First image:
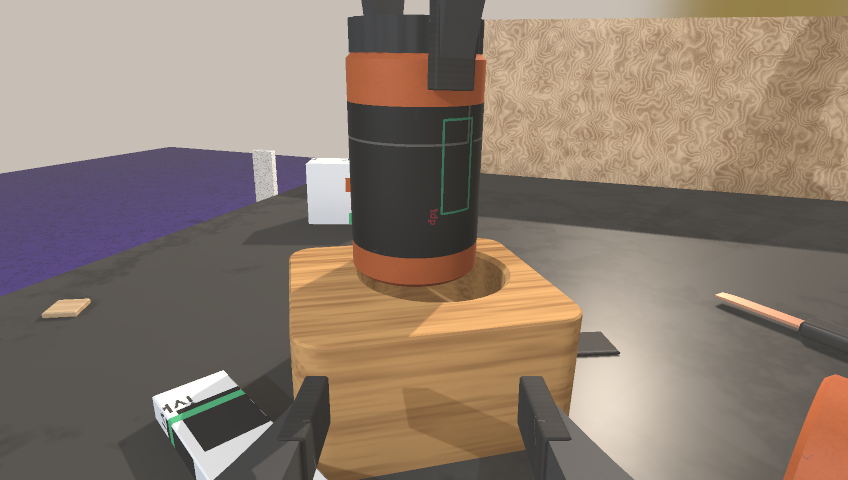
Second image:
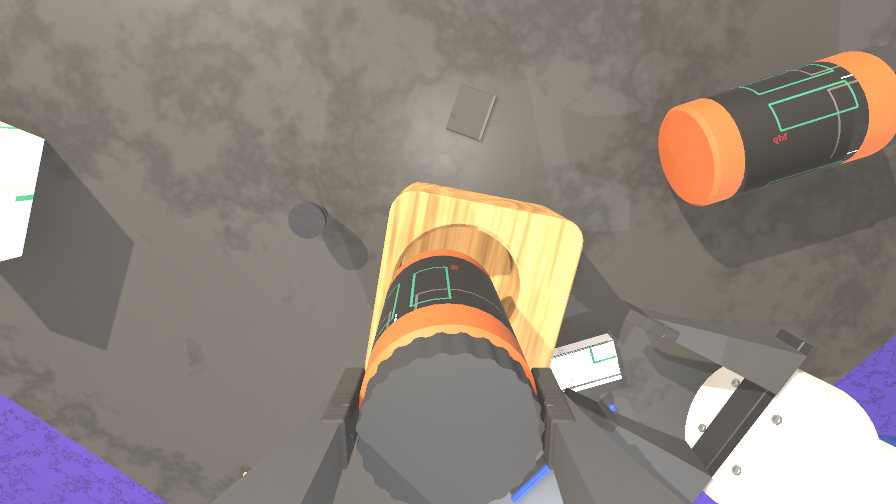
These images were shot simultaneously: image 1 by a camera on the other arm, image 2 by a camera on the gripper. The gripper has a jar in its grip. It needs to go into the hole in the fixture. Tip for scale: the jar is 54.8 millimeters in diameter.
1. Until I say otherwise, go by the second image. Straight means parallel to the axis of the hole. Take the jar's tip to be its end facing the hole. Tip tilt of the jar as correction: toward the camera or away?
As correction, the tip should be tilted 2° away from the camera.
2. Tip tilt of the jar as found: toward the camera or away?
As found, the tip is tilted 2° toward the camera.
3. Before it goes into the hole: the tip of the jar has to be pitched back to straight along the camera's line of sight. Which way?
Away from the lens
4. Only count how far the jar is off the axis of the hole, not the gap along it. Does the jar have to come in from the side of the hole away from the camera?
Yes
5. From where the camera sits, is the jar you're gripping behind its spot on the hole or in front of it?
Behind
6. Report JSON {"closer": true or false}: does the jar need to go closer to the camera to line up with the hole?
{"closer": true}
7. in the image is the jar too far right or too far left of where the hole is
too far left
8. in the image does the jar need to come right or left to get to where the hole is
right
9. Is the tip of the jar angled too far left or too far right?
Too far left
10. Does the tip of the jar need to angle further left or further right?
Further right
